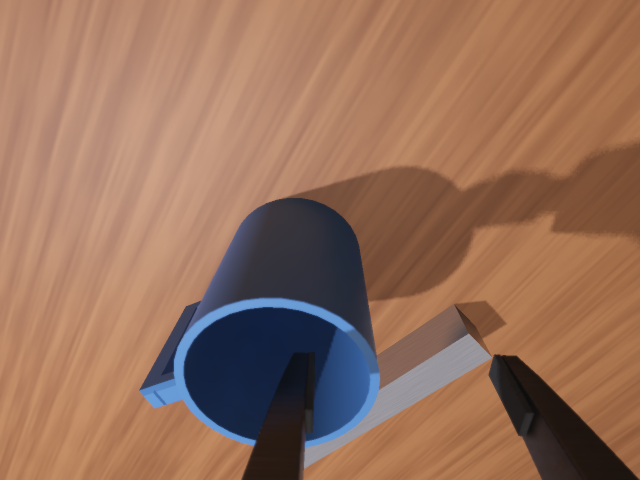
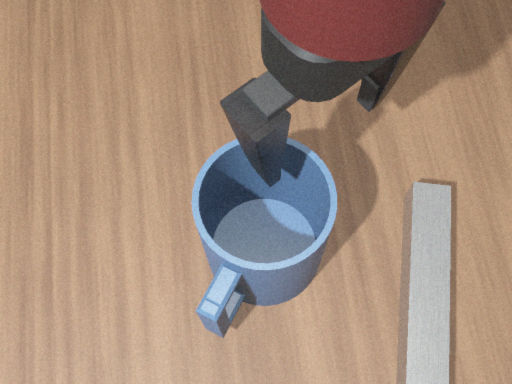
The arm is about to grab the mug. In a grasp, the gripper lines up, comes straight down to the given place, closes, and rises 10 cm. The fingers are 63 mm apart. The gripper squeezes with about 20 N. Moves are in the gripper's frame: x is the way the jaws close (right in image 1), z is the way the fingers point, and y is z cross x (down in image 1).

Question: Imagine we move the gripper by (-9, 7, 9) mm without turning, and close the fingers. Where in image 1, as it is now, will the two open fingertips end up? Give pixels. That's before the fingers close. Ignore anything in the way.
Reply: (292, 358) and (454, 360)

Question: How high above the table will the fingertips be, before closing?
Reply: 83 mm

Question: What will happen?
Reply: It's held firmly, and lifts cleanly.

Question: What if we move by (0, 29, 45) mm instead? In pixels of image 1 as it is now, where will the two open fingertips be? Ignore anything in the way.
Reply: (318, 339) and (444, 341)

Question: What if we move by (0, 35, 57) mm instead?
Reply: (318, 332) and (436, 333)
